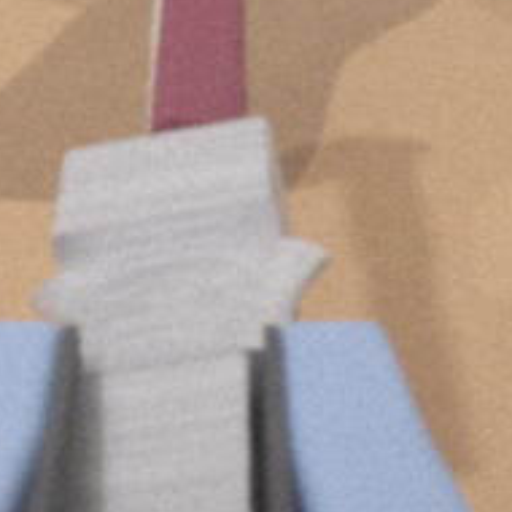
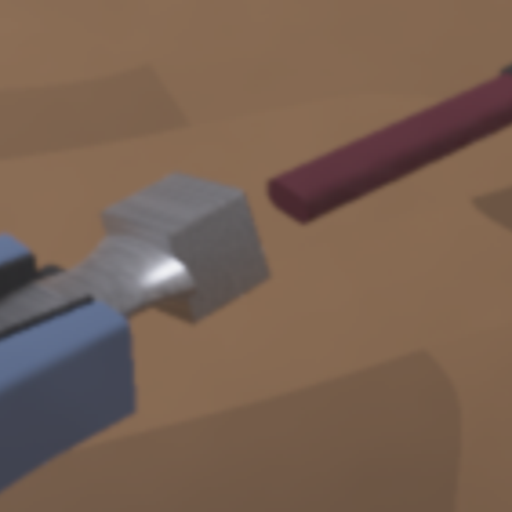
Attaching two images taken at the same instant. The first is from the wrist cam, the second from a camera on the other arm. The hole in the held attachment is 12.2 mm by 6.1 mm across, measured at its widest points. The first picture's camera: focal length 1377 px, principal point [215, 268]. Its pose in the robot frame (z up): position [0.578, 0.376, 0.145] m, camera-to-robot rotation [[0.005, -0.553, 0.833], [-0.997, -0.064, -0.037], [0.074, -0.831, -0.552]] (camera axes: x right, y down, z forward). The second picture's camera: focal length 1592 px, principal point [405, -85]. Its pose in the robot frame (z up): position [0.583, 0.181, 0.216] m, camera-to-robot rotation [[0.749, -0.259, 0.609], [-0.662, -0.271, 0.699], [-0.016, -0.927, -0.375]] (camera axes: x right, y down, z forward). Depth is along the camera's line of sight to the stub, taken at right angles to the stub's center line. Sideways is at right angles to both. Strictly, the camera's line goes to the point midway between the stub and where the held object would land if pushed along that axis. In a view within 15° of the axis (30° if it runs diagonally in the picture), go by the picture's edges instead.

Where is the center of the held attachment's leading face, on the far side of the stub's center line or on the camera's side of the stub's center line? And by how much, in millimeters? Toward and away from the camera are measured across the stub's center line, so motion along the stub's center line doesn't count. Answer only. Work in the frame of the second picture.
1.3 mm to the far side
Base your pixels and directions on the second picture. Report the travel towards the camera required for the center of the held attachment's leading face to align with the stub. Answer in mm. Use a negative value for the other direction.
1.3
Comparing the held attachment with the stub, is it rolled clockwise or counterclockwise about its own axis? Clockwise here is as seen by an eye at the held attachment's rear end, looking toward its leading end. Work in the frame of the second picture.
counterclockwise
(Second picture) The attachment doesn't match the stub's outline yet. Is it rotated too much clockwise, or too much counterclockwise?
It's rotated too much counterclockwise.
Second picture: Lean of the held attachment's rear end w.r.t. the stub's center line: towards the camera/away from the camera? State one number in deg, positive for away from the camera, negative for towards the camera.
3
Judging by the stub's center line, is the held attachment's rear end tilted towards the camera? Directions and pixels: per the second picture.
no
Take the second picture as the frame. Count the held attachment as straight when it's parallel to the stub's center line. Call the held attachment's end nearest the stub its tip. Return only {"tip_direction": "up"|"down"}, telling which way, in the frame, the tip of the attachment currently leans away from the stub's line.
{"tip_direction": "up"}
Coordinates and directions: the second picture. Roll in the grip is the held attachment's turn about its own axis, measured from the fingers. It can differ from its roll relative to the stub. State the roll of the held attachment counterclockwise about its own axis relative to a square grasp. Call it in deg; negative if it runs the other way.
12
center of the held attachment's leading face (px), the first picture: [181, 193]
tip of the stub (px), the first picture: [198, 142]
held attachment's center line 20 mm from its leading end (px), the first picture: [176, 310]
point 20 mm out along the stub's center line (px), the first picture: [195, 232]
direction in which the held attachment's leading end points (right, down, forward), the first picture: [0.01, -0.63, 0.78]
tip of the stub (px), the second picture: [286, 201]
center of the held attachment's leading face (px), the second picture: [222, 223]
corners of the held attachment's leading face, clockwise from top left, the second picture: [174, 170], [244, 189], [273, 280], [202, 255]
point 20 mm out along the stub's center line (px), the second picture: [190, 246]
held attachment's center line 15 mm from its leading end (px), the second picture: [148, 265]
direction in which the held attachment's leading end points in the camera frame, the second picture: [0.74, -0.34, 0.58]
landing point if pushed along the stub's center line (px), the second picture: [280, 196]
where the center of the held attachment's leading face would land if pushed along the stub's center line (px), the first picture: [184, 140]
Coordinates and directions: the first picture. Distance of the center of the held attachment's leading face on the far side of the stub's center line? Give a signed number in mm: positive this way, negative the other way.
-0.2
